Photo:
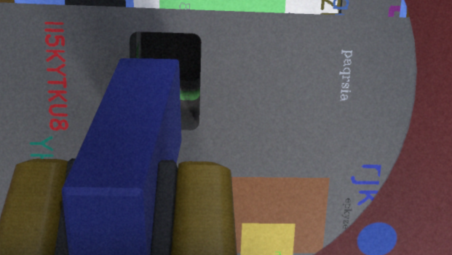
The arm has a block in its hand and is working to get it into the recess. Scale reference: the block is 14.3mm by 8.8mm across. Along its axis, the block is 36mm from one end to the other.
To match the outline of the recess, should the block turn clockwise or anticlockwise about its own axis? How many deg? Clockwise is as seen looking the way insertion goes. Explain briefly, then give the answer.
Across its tip, its midline runs from [126, 99] to [177, 100]
Matched to the recess, that would run from [126, 98] to [177, 101]
So it's rolled about 2° anticlockwise
So: 2 degrees clockwise
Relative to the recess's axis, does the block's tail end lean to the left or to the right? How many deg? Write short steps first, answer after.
Tip at [151, 99]
30 mm back along its center line: [115, 214]
If it were straight, that would be at [134, 202]
The difference has a component of 17.3 px to the left
At about 8.63 px/mm, that's 17.3 / 8.63 = 2.0 mm
Its tail end leans asin(2.0 / 30) = 4° that way, so its tip points to the right
So: 4 degrees left
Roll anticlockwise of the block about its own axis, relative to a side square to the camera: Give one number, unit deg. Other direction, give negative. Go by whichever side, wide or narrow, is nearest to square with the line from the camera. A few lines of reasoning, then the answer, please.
Across its tip, its midline runs from [126, 99] to [177, 100]
Square to the camera, that would run from [127, 92] to [176, 107]
So it's rolled about 18° anticlockwise
So: 18
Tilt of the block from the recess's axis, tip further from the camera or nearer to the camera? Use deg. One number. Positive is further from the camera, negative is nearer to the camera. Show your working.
Tip at [151, 99]
30 mm back along its center line: [115, 214]
If it were straight, that would be at [134, 202]
The difference has a component of 15.6 px further from the camera
At about 7.33 px/mm, that's 15.6 / 7.33 = 2.1 mm
Its tail end leans asin(2.1 / 30) = 4° that way, so its tip points nearer to the camera
So: -4
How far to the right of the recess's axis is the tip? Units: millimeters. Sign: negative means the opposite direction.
-1.6
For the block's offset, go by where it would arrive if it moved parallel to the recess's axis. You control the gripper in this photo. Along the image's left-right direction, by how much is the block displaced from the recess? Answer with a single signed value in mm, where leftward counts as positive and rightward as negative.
+1.6 mm
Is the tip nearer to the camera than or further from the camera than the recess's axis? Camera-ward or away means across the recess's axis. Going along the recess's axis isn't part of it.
Further
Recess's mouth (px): [165, 82]
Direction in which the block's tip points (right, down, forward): [-0.02, -0.43, 0.90]
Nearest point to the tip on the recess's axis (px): [164, 86]
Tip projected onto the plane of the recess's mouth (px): [152, 95]
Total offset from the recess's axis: 2.9 mm
